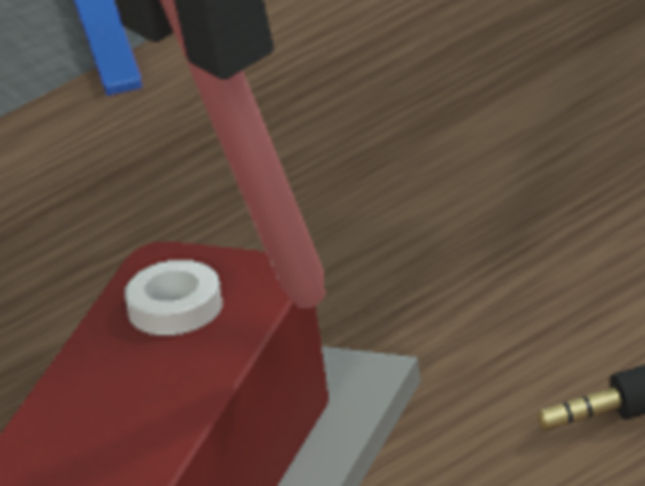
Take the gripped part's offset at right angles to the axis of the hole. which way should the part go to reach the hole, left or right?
left
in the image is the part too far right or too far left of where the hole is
too far right
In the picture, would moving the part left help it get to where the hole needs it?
Yes
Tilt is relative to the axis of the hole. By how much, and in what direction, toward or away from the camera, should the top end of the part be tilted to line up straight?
6.8° away from the camera
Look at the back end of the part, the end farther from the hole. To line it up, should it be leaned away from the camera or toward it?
Away
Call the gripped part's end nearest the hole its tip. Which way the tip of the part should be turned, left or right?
It should be turned to the left.
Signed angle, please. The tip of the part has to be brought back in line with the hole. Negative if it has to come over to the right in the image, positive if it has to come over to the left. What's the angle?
10.9°
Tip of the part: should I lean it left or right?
Left.
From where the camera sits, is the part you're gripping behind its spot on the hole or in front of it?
In front
